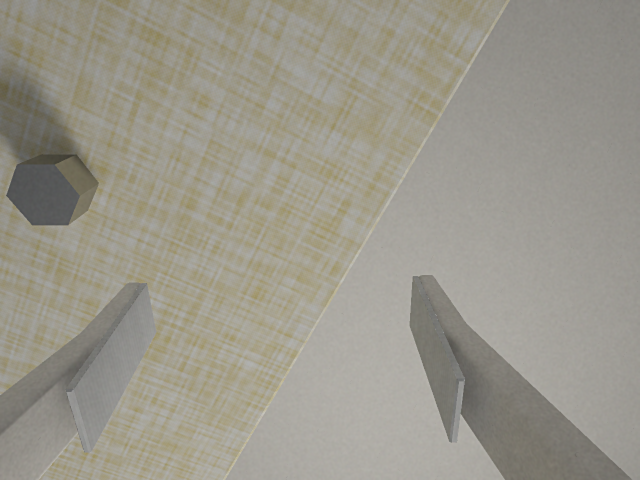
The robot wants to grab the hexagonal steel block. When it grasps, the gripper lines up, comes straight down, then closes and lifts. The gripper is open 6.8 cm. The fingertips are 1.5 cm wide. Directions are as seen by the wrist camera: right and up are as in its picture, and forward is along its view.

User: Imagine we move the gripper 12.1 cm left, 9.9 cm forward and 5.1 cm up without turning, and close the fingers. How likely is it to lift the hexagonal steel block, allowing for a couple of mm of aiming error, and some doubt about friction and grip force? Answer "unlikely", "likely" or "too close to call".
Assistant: too close to call
